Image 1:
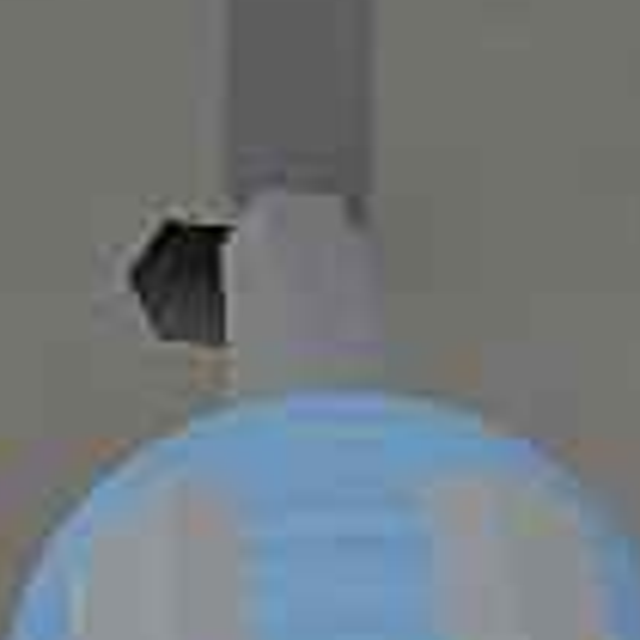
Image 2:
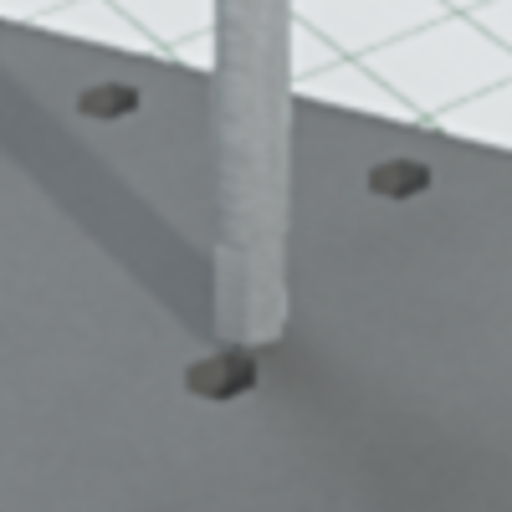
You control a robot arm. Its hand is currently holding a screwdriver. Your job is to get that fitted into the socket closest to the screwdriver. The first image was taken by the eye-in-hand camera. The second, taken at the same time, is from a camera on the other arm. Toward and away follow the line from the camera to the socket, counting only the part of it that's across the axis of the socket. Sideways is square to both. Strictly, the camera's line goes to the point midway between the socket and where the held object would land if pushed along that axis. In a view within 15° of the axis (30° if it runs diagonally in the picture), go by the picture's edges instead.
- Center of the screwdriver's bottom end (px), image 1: (295,250)
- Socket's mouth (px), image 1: (200,284)
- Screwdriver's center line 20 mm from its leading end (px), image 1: (312,417)
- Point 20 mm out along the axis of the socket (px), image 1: (129,482)
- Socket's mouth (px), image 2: (221,376)
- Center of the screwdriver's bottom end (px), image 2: (249,331)
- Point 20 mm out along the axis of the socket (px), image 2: (199,178)
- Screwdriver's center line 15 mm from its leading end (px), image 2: (251,171)
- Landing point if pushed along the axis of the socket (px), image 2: (250,341)
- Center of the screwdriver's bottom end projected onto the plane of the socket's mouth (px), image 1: (298,240)
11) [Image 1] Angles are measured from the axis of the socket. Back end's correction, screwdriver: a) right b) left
b
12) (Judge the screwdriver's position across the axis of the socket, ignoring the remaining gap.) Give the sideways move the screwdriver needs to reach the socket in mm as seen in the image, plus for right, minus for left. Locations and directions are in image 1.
-3.4 mm
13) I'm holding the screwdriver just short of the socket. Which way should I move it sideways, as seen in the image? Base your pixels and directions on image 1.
Left.
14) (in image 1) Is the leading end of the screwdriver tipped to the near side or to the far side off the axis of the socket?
Far side
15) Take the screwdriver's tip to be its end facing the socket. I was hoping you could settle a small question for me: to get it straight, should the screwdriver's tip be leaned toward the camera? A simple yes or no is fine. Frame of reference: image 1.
Yes
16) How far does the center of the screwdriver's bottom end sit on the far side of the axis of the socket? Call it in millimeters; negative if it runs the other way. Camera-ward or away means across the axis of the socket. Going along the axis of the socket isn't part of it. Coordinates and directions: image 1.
-3.5
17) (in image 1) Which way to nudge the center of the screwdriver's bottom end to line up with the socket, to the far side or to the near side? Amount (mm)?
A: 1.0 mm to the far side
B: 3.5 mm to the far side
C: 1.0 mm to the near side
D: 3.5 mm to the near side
B
